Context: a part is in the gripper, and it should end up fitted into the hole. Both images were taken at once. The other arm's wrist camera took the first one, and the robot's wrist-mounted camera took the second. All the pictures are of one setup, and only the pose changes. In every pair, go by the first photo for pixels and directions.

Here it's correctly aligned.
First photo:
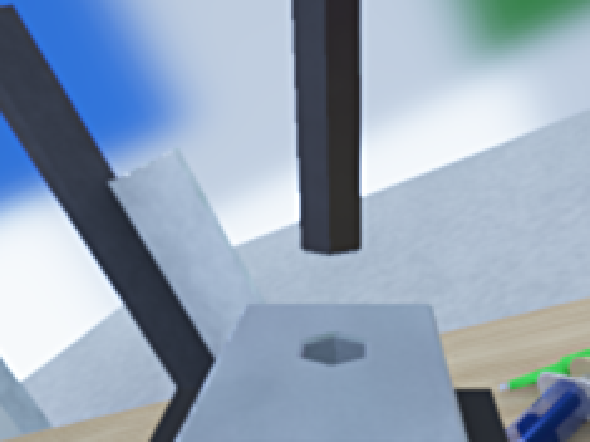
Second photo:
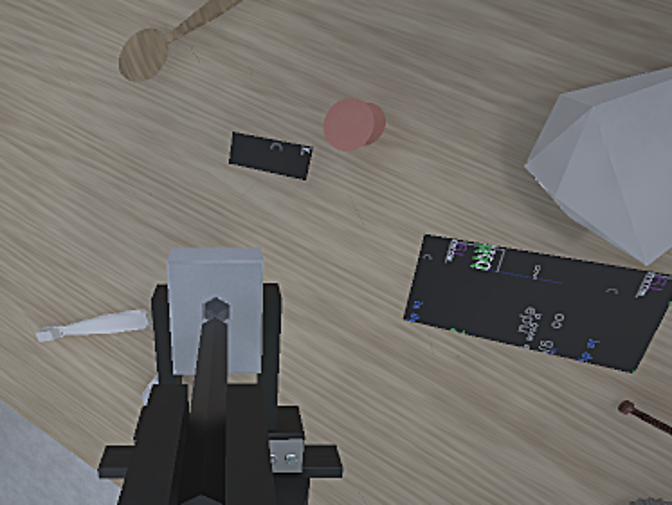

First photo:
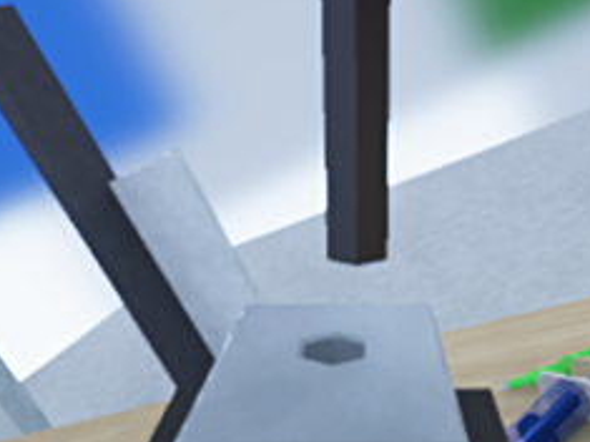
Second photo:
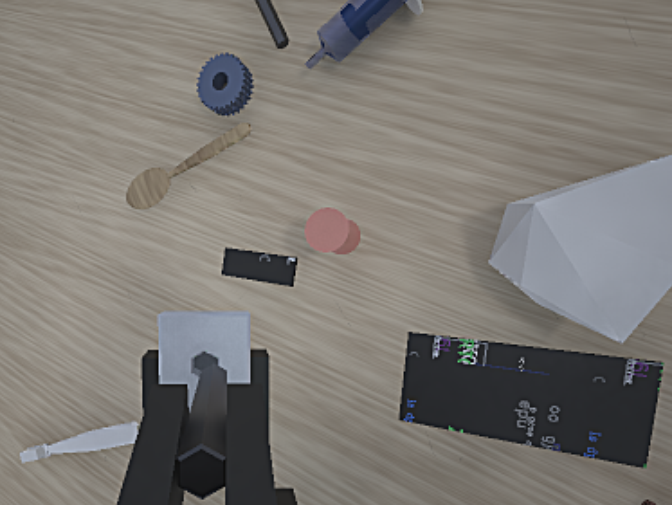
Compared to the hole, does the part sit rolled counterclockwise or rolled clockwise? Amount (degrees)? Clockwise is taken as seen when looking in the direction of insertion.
0.0°
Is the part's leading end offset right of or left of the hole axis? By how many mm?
3.3 mm right
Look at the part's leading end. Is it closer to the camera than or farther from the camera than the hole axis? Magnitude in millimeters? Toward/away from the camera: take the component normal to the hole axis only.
1.1 mm closer
